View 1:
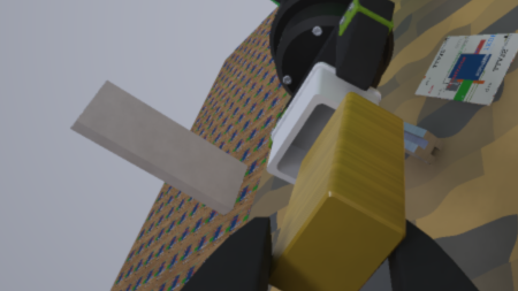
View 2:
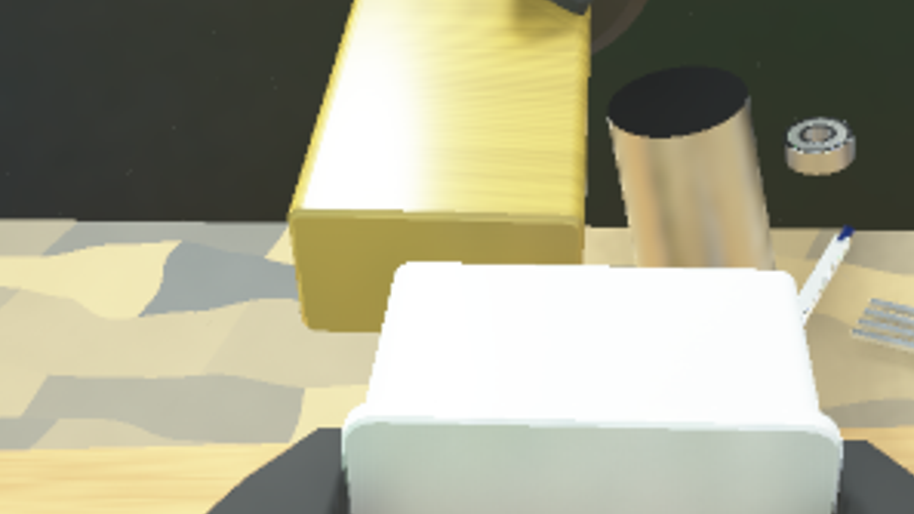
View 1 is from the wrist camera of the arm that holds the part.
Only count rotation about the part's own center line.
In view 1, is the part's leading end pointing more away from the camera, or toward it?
Away
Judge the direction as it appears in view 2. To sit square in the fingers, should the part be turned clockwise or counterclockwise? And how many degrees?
29° clockwise
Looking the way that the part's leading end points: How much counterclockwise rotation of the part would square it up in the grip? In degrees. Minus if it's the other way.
29
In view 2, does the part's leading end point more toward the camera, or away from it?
Toward
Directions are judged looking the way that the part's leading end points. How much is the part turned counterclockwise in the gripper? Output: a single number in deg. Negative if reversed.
-29
